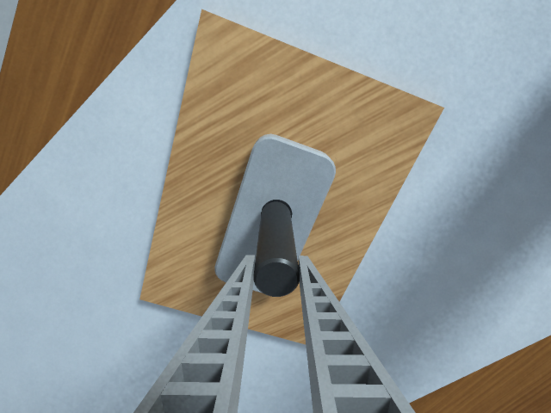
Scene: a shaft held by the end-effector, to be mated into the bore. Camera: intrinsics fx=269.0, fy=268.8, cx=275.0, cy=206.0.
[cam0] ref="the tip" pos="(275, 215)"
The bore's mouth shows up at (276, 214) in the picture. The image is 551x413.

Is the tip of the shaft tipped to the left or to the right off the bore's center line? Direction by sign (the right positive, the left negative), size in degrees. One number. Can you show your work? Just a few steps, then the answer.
Tip at (275, 215)
50 mm back along its center line: (276, 257)
If it were straight, that would be at (275, 257)
The difference has a component of 0.8 px to the right
At about 2.2 px/mm, that's 0.8 / 2.2 = 0.4 mm
Its tail end leans asin(0.4 / 50) = 0° that way
=> 0
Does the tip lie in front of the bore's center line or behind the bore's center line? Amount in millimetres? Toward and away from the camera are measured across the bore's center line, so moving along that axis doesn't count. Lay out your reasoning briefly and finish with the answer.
Tip at (275, 215), bore at (276, 214)
Gap along the axis ≈ 1.5 mm
Pushed straight in, it lands at (275, 214)
Its miss has a component of 0.0 px toward the viewer
Scale that way ≈ 1.46 px/mm
Offset = 0.0 / 1.46 = 0.0 mm
=> 0.0 mm
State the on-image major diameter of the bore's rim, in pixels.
31 px
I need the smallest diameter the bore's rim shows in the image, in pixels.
29 px
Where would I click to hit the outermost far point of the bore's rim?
(276, 228)
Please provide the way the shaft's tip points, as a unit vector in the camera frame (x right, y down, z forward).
[0.00, -0.35, 0.94]
